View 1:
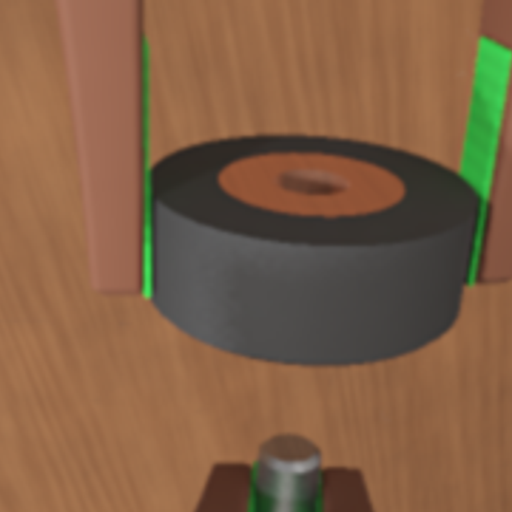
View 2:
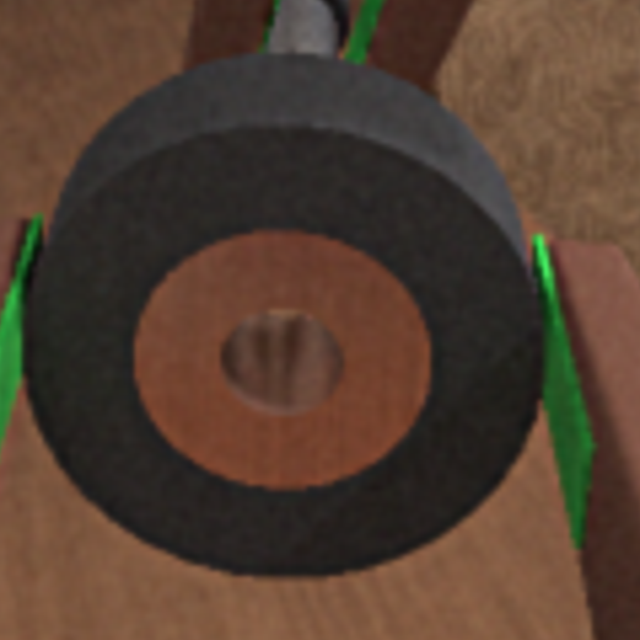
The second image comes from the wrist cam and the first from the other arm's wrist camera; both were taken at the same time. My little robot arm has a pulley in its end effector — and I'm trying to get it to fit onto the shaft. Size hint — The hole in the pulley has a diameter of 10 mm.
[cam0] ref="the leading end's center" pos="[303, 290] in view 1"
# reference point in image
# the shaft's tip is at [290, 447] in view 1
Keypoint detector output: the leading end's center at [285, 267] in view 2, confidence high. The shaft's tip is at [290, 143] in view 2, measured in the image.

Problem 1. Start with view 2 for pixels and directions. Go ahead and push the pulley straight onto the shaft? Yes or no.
Yes. It's lined up and straight, so slide it straight on.
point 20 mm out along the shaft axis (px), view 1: [299, 331]
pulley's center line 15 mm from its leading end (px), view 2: [282, 357]
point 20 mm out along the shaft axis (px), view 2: [287, 234]
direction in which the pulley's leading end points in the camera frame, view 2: [0.04, -0.32, 0.95]
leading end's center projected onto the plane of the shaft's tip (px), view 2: [290, 143]
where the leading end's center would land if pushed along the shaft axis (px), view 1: [290, 447]

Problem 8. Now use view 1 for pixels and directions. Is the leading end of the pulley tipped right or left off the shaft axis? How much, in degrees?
0.0°
